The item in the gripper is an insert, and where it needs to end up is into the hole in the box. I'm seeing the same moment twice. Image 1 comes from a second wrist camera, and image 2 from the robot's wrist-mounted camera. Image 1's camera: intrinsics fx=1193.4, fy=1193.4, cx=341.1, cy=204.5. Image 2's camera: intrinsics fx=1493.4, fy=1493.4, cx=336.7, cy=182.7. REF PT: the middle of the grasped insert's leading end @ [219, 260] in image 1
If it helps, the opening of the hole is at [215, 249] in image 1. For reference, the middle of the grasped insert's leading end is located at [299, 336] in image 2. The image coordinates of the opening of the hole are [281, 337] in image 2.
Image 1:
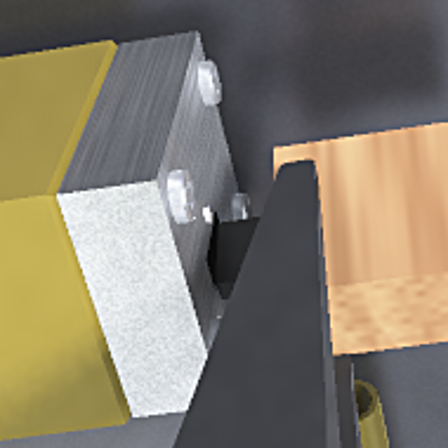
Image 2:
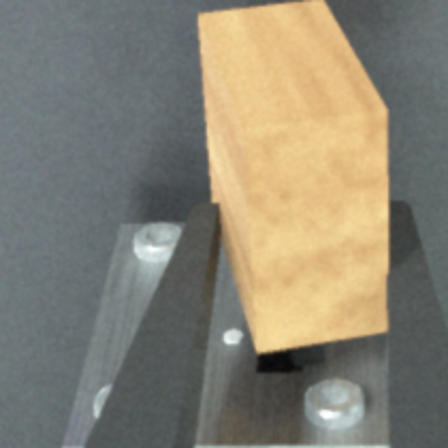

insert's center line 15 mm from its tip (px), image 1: [333, 244]
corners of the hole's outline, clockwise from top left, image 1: [215, 208], [223, 239], [215, 291], [206, 259]
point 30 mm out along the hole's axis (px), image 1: [445, 216]
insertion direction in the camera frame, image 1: [-0.99, 0.14, 0.10]
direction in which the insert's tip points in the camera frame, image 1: [-0.99, 0.14, 0.10]
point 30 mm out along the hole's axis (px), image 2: [268, 90]
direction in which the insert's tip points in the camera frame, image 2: [0.02, 0.86, 0.51]
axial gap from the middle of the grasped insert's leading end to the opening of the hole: 0.1 mm
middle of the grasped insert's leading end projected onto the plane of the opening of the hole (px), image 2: [299, 337]
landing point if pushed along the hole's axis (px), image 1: [218, 261]
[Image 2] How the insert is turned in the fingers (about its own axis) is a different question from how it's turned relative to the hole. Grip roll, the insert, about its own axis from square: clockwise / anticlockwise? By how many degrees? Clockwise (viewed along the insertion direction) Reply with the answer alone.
14° anticlockwise
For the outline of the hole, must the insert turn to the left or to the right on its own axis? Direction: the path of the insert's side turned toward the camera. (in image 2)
left
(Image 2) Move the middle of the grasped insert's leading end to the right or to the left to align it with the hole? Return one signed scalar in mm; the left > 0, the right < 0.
1.9
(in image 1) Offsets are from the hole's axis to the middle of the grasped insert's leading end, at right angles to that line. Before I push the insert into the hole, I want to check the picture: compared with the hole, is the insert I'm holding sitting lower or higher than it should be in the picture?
lower
